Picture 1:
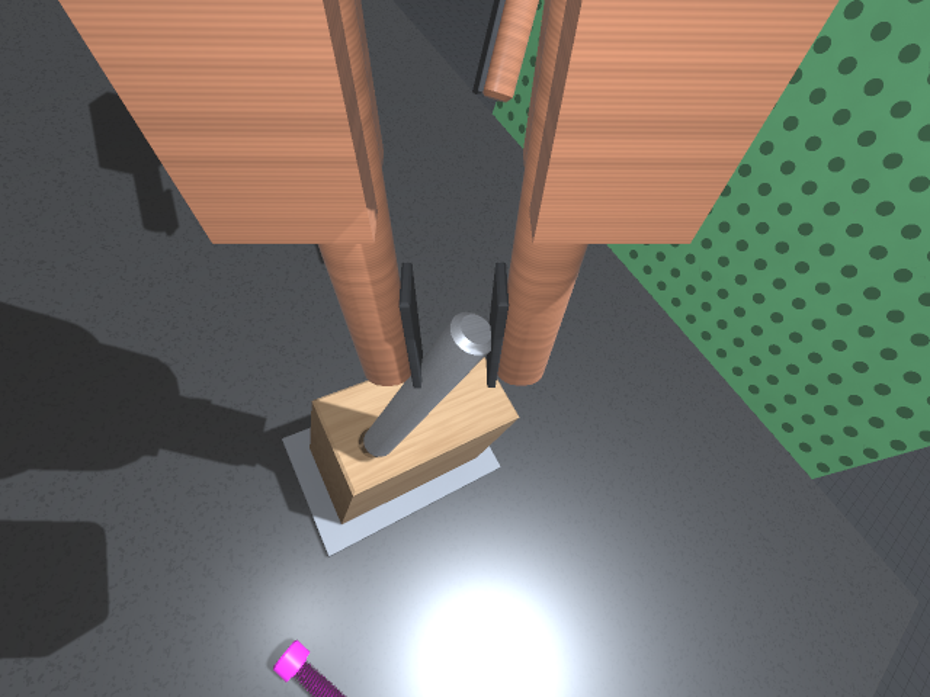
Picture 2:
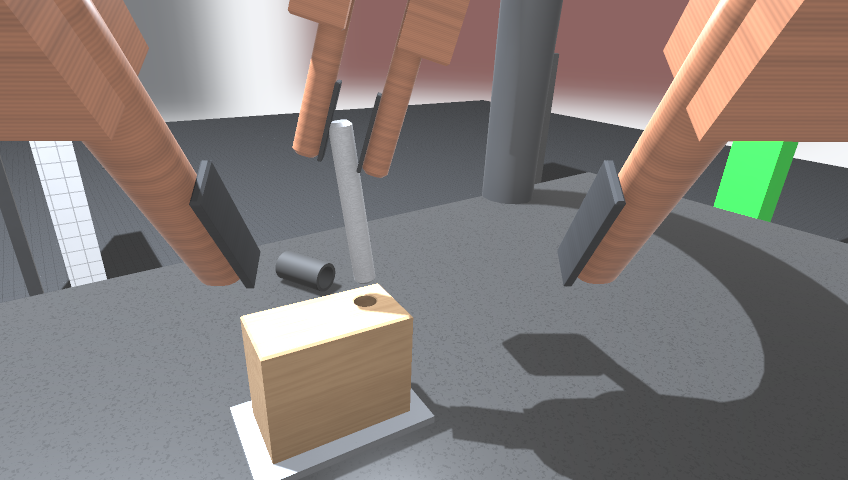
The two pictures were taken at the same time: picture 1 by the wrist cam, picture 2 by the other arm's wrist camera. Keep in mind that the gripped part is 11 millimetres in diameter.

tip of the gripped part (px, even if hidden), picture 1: [378, 442]
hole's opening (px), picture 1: [375, 441]
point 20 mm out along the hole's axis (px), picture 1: [382, 422]
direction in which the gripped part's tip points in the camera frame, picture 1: [-0.41, 0.46, 0.79]
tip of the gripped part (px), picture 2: [365, 280]
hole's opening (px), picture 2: [365, 300]
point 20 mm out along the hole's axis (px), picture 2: [364, 265]
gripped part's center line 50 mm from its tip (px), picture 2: [350, 188]
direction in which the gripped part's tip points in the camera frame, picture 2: [0.09, 0.90, 0.42]
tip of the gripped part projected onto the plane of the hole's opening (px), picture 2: [365, 296]
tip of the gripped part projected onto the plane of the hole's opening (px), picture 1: [374, 451]

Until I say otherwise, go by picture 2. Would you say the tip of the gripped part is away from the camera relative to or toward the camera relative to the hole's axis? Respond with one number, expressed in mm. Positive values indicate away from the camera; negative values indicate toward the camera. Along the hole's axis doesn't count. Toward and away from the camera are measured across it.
+3.7

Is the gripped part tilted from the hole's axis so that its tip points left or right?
right

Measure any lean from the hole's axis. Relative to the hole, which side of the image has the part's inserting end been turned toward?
Right
